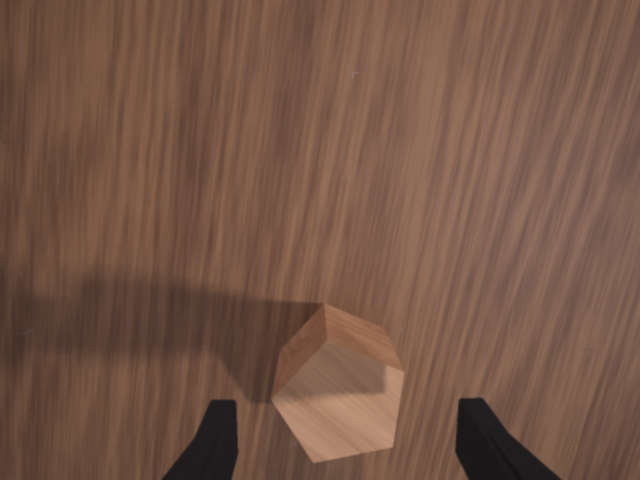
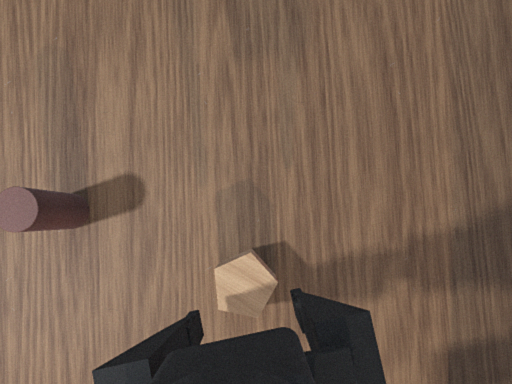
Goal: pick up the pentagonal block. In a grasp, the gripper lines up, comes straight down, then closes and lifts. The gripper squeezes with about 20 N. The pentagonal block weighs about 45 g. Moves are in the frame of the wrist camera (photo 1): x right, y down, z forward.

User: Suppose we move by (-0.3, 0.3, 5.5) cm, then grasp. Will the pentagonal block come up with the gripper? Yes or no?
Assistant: Yes

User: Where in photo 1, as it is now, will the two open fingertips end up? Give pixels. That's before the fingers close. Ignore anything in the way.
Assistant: (257, 376) and (407, 375)
